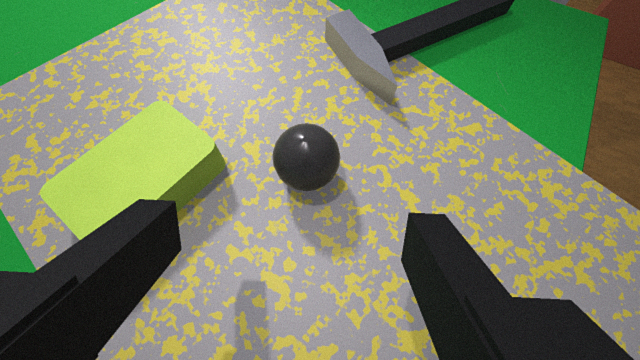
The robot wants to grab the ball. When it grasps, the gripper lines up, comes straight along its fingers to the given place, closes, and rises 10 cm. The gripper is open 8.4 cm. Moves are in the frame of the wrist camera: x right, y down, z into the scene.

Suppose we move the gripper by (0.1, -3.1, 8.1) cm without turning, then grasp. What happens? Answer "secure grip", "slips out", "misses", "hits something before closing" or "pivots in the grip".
secure grip
